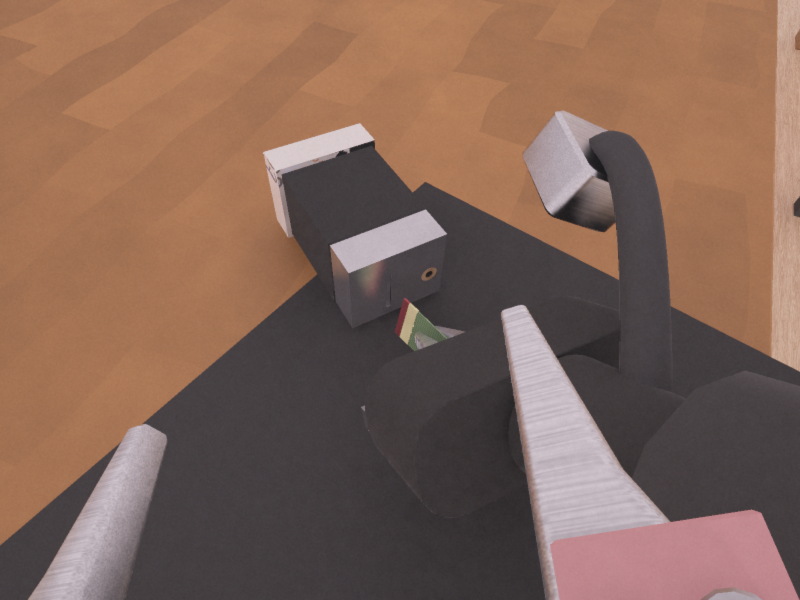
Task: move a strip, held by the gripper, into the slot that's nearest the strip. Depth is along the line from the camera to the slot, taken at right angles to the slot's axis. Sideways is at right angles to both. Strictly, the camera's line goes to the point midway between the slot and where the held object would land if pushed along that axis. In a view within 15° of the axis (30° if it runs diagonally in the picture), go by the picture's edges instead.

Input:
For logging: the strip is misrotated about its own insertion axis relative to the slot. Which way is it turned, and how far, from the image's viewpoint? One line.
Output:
clockwise 12 degrees
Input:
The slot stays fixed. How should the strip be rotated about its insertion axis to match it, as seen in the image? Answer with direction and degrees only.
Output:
counterclockwise 12 degrees
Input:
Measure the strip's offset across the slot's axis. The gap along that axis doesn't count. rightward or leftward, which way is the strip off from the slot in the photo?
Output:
leftward
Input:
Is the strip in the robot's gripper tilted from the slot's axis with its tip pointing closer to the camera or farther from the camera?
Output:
Closer
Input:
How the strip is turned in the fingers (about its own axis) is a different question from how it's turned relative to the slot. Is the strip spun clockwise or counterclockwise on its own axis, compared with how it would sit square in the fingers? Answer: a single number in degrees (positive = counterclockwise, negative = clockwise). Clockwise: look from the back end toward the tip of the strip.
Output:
-8
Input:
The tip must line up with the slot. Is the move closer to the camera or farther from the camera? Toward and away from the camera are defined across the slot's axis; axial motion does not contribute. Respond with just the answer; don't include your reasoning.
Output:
Closer
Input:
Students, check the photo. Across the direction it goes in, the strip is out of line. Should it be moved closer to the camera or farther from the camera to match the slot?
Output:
Closer
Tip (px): [399, 315]
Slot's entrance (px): [388, 290]
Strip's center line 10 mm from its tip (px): [413, 328]
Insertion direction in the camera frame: [-0.50, -0.69, 0.53]
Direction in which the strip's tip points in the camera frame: [-0.64, -0.61, 0.46]
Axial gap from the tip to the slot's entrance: 1.2 cm
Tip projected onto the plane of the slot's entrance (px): [387, 298]
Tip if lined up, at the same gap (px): [401, 308]
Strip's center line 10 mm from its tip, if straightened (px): [410, 329]
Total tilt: 10°
